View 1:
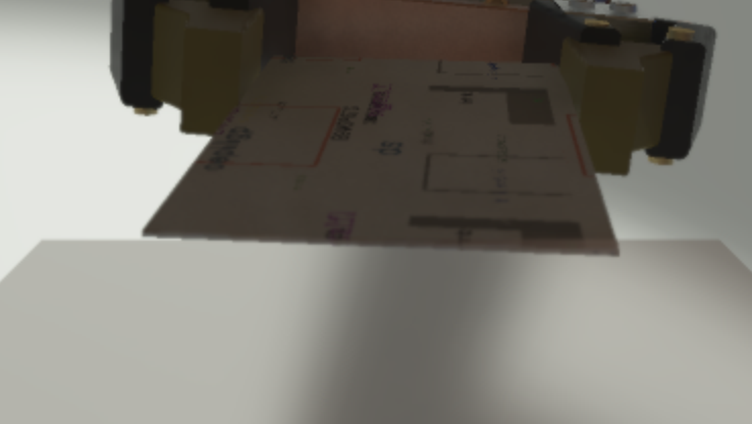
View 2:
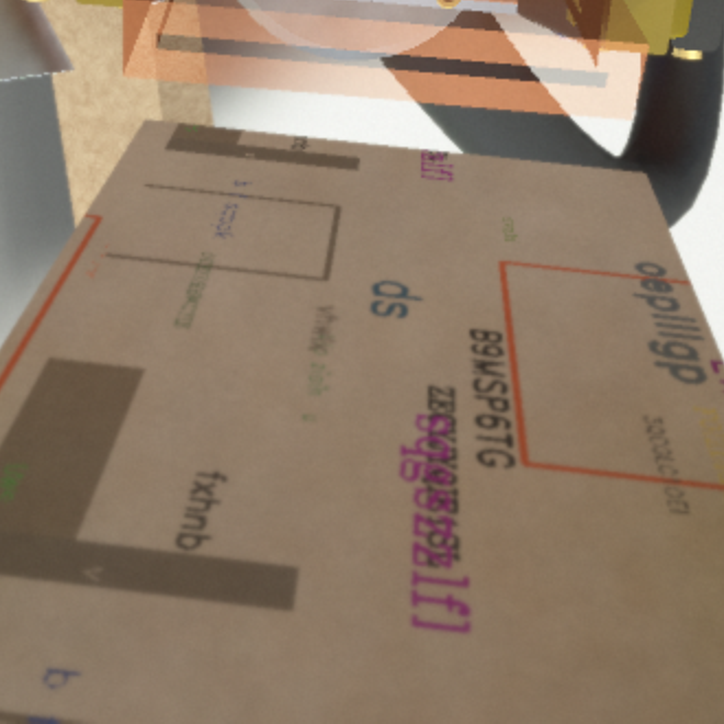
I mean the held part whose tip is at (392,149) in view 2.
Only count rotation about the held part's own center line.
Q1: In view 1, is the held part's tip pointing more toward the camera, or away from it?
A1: Toward
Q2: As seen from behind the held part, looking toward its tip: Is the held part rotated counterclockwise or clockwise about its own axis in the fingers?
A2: Clockwise
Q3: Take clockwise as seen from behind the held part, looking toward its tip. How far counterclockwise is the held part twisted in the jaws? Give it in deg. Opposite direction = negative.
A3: -5
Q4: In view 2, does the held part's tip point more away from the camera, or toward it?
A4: Away
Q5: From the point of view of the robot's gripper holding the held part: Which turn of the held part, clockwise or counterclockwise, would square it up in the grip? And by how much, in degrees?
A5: Counterclockwise, 5 deg
